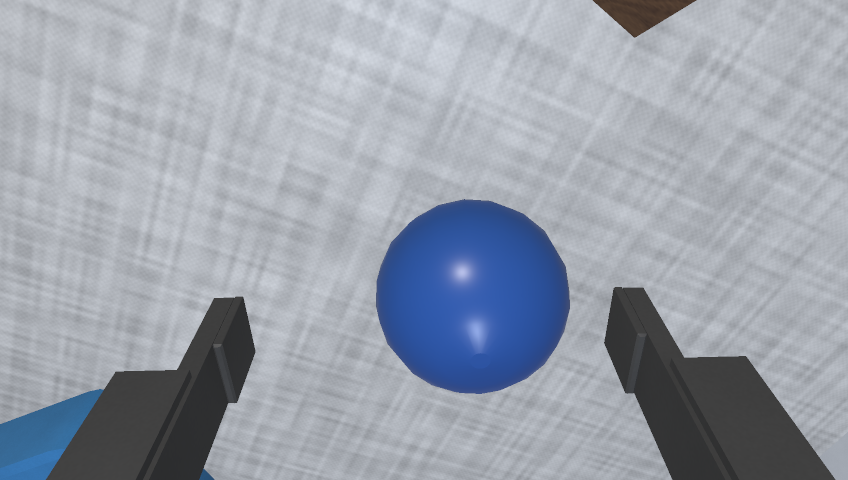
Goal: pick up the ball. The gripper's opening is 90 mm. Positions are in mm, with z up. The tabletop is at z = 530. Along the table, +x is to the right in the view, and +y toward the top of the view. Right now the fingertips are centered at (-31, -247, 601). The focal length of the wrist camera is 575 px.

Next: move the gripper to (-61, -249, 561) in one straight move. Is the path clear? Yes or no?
No

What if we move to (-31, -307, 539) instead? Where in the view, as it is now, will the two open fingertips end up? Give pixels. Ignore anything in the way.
(312, 343) and (539, 337)
